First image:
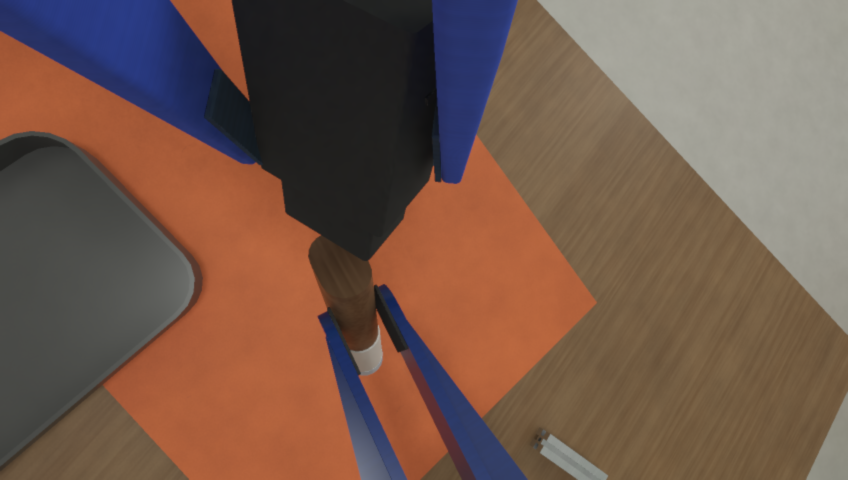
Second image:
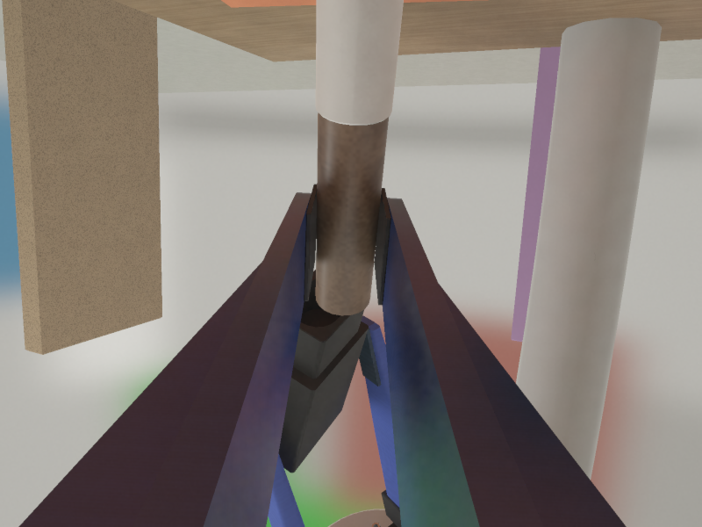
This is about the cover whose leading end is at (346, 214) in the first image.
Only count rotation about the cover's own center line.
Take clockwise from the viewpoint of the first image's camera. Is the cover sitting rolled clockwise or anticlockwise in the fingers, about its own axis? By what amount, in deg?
23° clockwise
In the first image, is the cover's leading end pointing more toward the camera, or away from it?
away
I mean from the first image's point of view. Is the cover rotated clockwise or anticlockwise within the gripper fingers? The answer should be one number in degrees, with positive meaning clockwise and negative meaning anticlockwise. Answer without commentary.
23
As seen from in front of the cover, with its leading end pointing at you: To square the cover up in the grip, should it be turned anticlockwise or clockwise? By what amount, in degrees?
23° clockwise
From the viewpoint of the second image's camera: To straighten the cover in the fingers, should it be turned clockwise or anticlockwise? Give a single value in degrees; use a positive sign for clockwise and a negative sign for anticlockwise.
23
